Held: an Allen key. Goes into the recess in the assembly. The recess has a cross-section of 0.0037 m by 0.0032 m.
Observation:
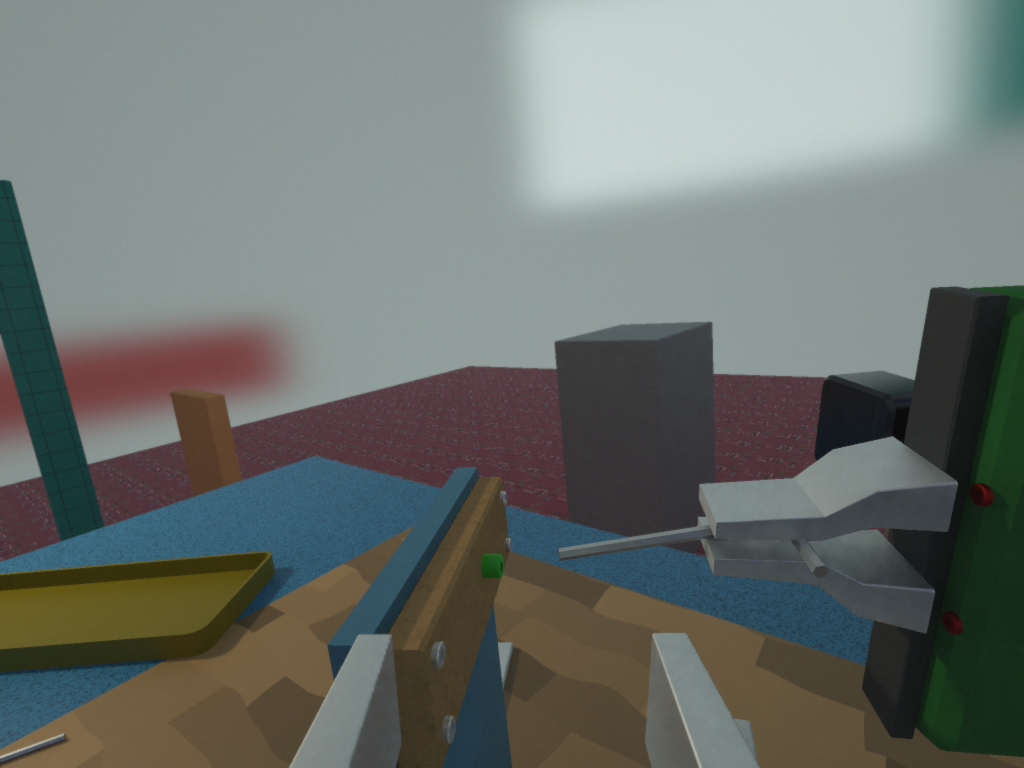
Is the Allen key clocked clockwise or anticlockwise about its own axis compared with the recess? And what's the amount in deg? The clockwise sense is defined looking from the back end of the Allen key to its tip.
Unclear from this view: somewhere between 12 degrees clockwise and 26 degrees anticlockwise. A closer look or another angle would help.

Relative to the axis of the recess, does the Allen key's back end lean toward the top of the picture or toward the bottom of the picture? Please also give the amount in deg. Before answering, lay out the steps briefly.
Tip at [559, 554]
30 mm back along its center line: [667, 537]
If it were straight, that would be at [669, 554]
The difference has a component of 16.0 px toward the top of the picture
At about 3.87 px/mm, that's 16.0 / 3.87 = 4.1 mm
Its back end leans asin(4.1 / 30) = 8° that way, so its tip points toward the bottom of the picture
=> 8 degrees up

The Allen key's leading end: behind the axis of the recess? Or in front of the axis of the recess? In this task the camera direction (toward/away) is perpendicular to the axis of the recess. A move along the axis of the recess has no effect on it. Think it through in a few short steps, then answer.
Tip at [559, 554], recess at [501, 566]
Gap along the axis ≈ 15.5 mm
Pushed straight in, it lands at [506, 554]
Its miss has a component of 4.1 px away from the viewer
Scale that way ≈ 0.71 px/mm
Offset = 4.1 / 0.71 = 5.8 mm
=> behind

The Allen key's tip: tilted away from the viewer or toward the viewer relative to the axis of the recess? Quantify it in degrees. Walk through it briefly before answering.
If it were straight, the Allen key would be seen about 84° from end-on
It's seen about 80° from end-on
Its back end leans 84 - 80 = 4° toward the viewer, so its tip points away from the viewer
=> 4 degrees away

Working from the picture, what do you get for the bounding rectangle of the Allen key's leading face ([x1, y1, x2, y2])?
[558, 548, 560, 560]

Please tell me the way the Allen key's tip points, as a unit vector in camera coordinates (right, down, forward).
[-0.96, 0.22, 0.20]

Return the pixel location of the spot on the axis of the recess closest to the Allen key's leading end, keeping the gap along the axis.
[557, 566]
